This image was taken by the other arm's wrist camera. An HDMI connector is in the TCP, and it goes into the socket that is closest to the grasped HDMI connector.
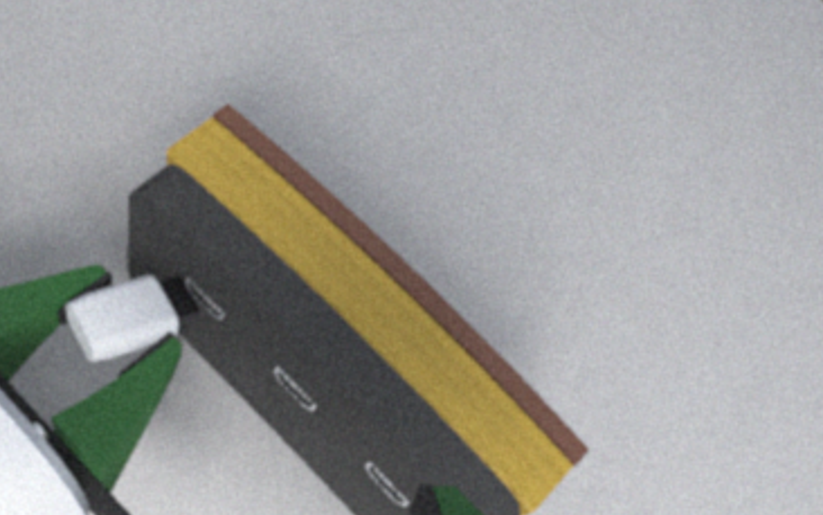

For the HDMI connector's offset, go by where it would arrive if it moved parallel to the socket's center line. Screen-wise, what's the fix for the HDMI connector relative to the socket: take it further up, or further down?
Take it further down on the screen.
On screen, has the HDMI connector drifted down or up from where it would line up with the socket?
Up
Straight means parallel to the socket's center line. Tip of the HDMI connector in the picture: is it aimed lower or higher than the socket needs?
lower
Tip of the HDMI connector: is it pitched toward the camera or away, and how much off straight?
Away, 5°
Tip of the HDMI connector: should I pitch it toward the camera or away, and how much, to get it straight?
Toward, 5°
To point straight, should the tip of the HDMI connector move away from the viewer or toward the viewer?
toward
